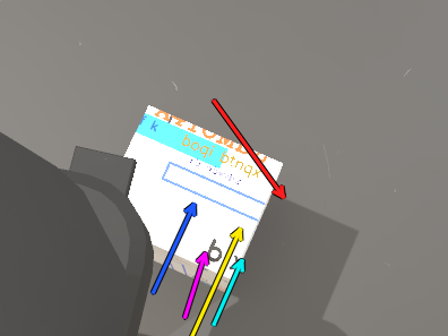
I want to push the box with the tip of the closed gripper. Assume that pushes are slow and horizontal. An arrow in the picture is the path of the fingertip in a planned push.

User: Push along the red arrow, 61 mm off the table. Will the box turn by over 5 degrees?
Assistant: Yes.
